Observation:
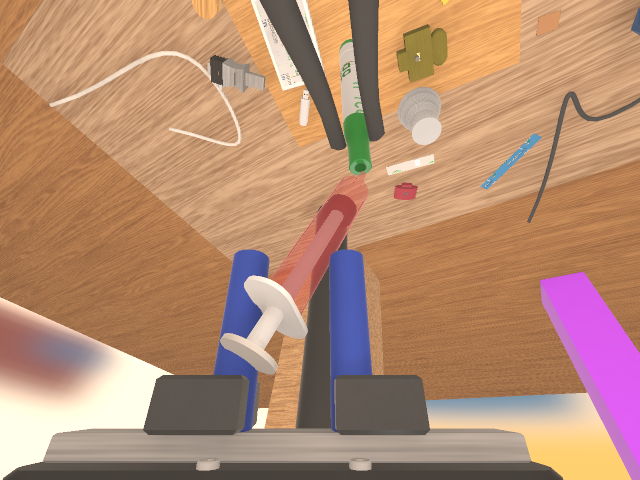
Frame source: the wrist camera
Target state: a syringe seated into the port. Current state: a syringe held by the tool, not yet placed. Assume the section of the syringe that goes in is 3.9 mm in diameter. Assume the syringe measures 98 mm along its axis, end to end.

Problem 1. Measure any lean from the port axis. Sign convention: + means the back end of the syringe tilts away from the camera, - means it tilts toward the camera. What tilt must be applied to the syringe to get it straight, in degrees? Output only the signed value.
+18
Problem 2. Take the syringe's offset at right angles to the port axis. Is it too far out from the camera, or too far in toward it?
Too far out from the camera, 2.0 mm.
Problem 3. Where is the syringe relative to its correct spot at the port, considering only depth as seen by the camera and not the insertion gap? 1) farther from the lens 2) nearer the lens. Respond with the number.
1
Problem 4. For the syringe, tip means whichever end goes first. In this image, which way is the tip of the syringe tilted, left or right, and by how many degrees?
Right, 21 degrees
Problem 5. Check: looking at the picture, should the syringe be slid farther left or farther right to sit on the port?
Farther left
